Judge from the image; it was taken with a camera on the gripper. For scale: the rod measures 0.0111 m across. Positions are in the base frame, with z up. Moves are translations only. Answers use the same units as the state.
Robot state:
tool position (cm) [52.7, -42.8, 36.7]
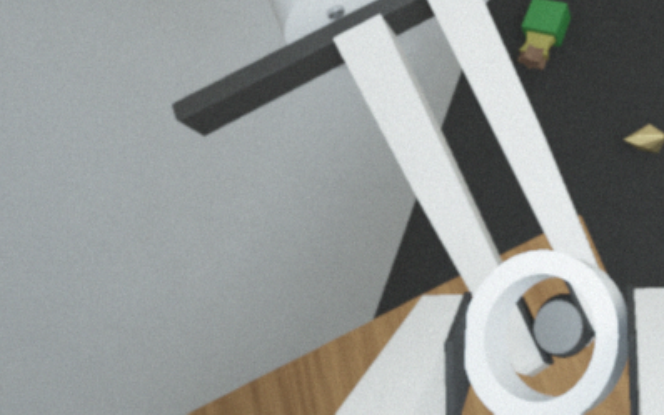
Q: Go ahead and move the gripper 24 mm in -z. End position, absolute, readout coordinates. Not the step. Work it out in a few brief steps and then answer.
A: Now at [52.7, -42.8, 36.7]
Move by [0.0, 0.0, -2.4]
x: 52.7 + 0.0 = 52.7
y: -42.8 + 0.0 = -42.8
z: 36.7 - 2.4 = 34.3
So: [52.7, -42.8, 34.3]
